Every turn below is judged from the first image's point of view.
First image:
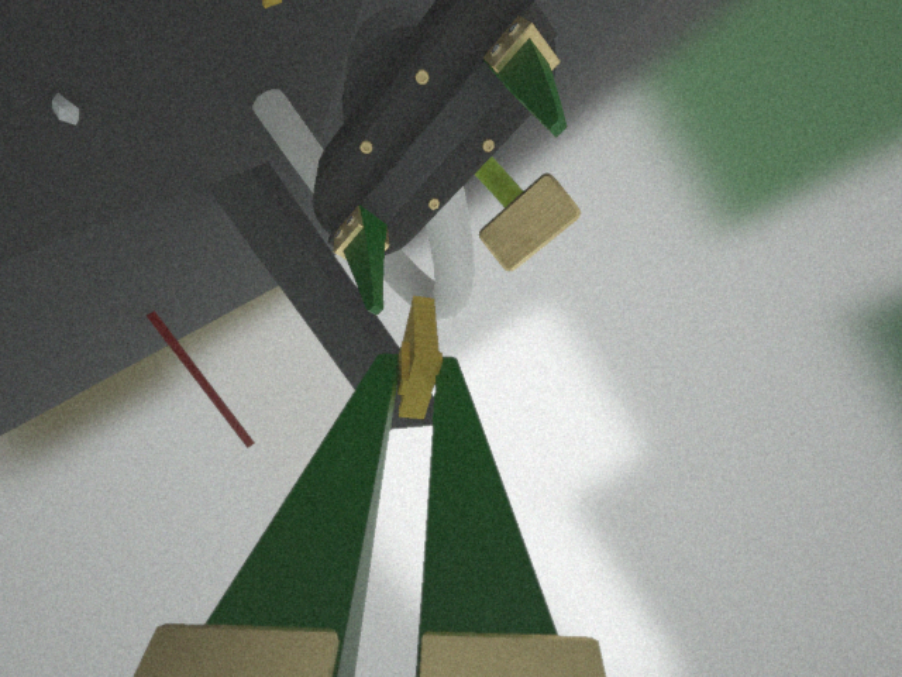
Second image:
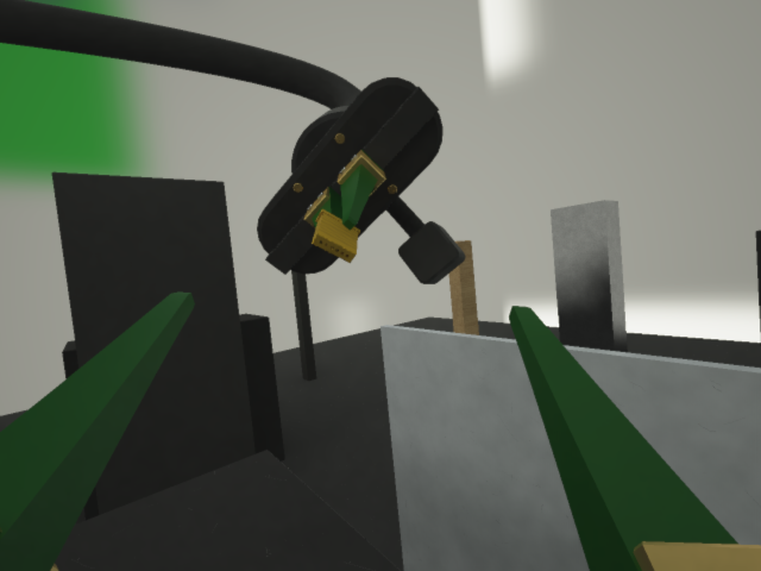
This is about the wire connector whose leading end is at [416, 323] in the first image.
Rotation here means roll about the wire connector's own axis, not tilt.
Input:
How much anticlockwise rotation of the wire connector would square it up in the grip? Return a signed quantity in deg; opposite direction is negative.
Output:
12
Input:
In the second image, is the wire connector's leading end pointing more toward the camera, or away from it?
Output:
toward
